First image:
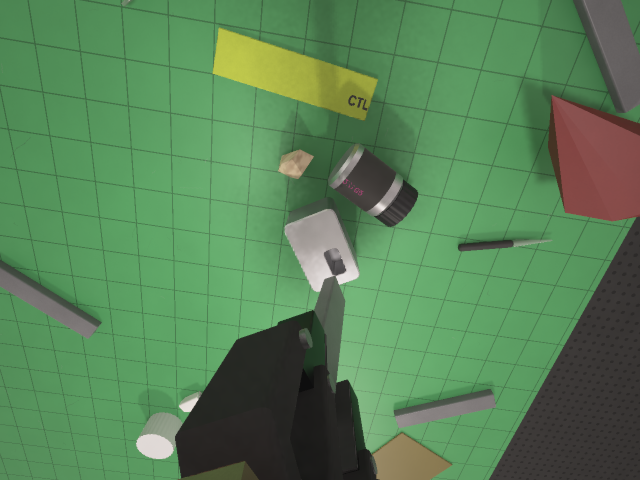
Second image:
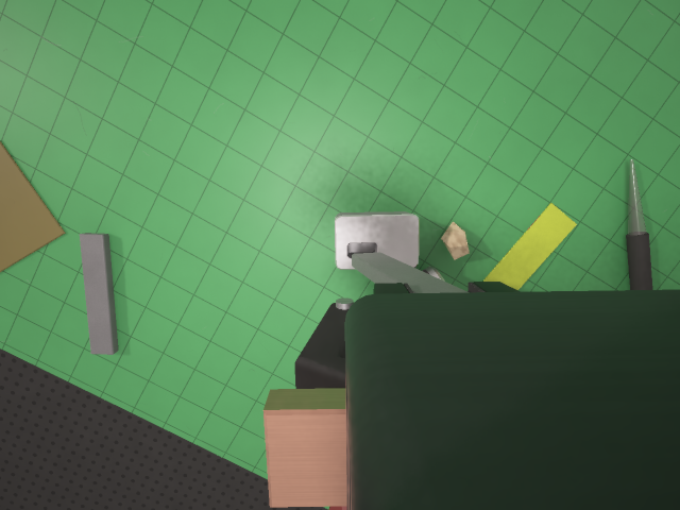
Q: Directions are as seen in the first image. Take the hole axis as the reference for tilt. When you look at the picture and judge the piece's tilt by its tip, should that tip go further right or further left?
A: The tip should go further left.

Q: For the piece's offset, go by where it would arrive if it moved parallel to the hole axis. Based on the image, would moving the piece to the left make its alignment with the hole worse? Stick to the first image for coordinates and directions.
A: Yes

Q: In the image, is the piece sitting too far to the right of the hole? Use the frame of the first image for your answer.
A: No

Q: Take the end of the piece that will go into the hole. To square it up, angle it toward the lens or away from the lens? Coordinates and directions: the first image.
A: Toward the lens

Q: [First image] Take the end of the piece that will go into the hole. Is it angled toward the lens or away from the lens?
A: Away from the lens
